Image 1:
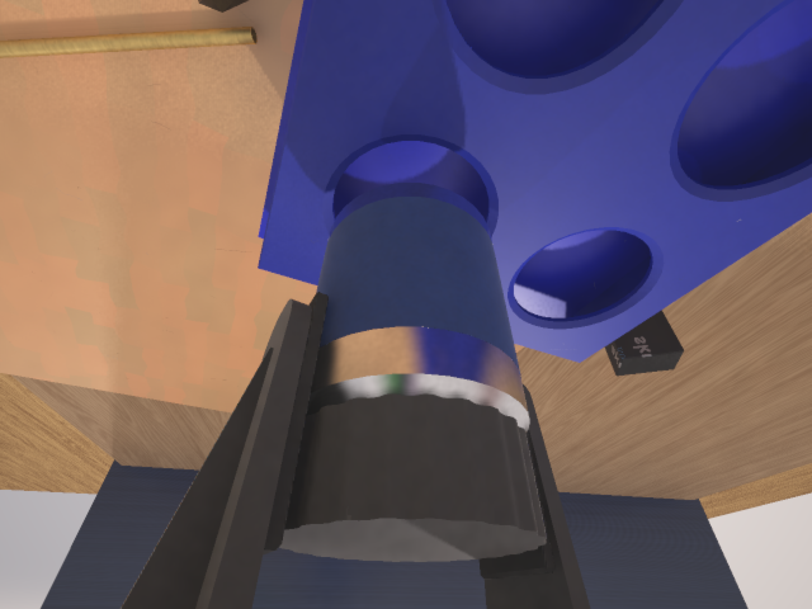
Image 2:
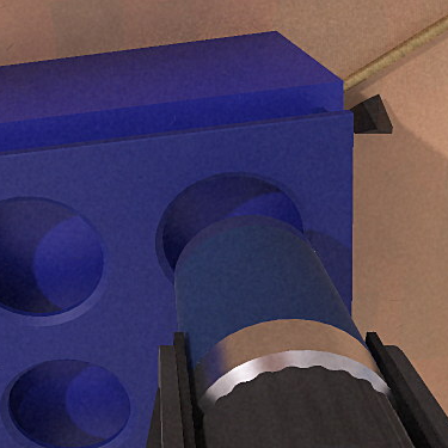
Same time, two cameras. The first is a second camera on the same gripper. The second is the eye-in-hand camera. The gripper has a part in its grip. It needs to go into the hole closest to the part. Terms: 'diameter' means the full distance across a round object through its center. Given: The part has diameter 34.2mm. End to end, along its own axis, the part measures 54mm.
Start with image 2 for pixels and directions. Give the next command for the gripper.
It's lined up and straight, so push it straight in.
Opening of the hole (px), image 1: [410, 220]
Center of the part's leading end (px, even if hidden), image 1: [410, 248]
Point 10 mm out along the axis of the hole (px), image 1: [410, 248]
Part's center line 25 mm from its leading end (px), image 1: [409, 345]
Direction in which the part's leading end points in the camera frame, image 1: [0.00, -0.77, 0.64]
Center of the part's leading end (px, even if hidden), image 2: [244, 272]
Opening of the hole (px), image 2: [233, 242]
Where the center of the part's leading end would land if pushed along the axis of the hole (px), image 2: [236, 244]
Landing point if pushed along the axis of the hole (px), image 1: [410, 217]
